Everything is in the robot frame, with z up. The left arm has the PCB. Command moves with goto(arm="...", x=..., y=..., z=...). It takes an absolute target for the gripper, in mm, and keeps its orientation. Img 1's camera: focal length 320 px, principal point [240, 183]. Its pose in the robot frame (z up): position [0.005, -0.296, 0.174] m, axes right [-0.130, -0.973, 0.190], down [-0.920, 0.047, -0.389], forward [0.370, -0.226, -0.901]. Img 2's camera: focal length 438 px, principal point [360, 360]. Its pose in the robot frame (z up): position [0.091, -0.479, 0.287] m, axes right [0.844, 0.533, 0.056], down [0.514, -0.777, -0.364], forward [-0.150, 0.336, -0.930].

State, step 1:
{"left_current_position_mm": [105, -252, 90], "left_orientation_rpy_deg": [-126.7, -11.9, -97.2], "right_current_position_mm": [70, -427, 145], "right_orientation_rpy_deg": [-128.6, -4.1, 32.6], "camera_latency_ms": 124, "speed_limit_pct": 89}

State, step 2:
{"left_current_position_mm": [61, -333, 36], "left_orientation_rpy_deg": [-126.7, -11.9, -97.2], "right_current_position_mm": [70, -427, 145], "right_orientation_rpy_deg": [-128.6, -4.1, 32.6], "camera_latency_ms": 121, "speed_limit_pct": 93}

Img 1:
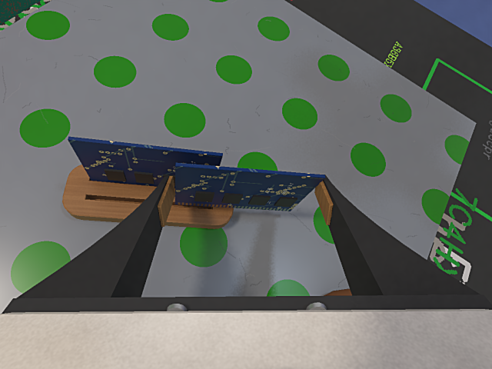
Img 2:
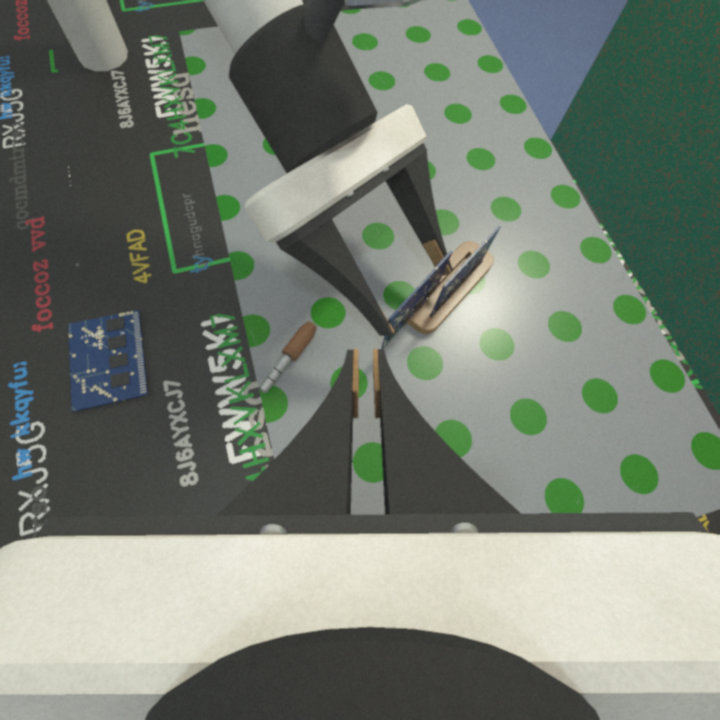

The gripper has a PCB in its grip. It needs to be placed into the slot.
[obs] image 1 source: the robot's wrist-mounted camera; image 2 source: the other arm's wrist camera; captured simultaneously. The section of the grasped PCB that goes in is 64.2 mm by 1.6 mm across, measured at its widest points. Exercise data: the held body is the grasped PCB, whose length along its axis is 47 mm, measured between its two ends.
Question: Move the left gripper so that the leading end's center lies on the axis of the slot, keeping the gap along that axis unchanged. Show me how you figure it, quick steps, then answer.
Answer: Now at [61, -333, 36]
Move by [6, 44, 0]
x: 61 + 6 = 67
y: -333 + 44 = -289
z: 36 + 0 = 36
Answer: goto(arm="left", x=67, y=-289, z=36)
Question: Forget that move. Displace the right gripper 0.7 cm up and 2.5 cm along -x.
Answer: goto(arm="right", x=45, y=-427, z=152)
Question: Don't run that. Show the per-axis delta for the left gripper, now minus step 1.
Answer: [-44, -81, -54]
